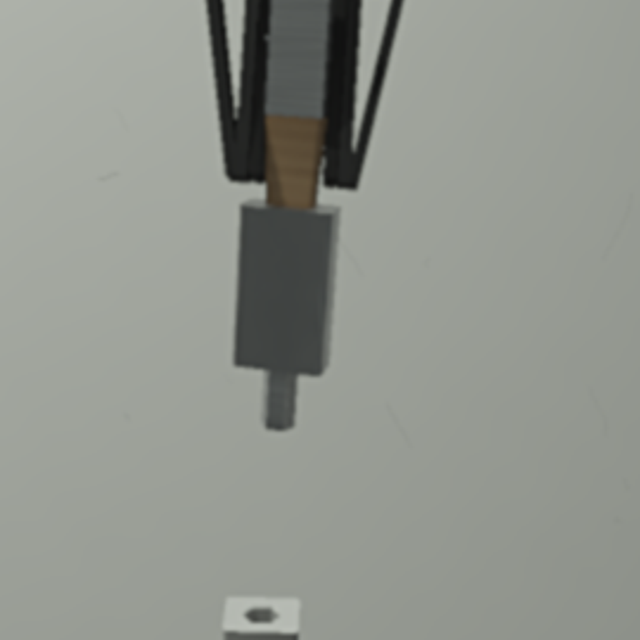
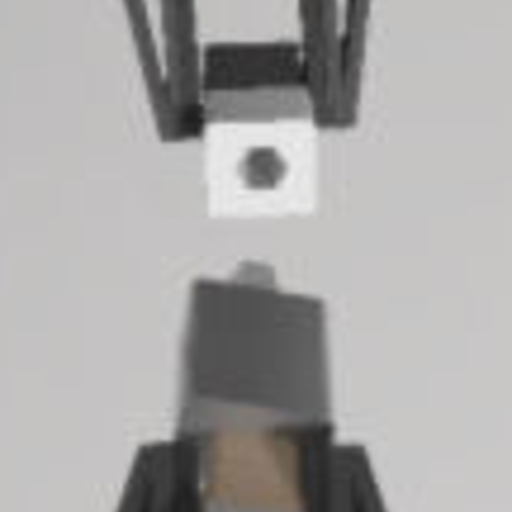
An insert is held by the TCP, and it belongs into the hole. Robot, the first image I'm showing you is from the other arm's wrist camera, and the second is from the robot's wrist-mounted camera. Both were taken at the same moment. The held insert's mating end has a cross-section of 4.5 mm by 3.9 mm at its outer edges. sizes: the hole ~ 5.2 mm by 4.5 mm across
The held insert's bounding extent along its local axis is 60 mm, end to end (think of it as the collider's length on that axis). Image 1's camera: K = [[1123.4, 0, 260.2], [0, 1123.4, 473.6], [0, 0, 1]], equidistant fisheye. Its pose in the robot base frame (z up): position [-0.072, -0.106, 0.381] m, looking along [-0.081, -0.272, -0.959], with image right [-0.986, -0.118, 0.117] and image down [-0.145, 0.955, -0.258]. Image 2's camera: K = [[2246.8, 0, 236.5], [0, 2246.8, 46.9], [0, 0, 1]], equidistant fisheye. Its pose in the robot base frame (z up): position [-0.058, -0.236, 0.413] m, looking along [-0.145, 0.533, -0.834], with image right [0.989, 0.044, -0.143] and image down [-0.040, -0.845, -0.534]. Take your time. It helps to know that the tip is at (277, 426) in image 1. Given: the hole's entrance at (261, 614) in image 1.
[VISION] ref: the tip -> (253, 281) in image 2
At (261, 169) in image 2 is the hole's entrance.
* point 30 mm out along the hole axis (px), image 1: (263, 411)
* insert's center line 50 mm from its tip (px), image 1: (301, 29)
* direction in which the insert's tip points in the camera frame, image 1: [-0.05, 0.92, 0.38]
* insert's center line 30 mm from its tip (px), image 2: (252, 457)
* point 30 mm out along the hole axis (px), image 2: (276, 305)
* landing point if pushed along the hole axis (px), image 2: (241, 153)
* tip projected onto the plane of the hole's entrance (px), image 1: (274, 620)

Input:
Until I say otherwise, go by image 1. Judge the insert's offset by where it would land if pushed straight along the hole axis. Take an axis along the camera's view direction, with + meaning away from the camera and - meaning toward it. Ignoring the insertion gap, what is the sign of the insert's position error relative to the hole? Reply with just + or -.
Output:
-

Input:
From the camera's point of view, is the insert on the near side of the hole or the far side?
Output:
The near side.

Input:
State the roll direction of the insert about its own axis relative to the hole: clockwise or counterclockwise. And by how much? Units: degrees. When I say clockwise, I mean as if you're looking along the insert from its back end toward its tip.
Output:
clockwise, 12°

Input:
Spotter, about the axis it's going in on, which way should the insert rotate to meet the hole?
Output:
Counterclockwise

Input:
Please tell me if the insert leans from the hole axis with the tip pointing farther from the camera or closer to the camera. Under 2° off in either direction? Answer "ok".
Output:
ok

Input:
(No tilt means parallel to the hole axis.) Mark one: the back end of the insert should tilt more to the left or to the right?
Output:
left

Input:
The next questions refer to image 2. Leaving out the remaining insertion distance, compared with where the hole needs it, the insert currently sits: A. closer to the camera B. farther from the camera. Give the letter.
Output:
A

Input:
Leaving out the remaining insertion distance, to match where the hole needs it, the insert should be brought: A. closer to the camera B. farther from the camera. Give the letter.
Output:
B
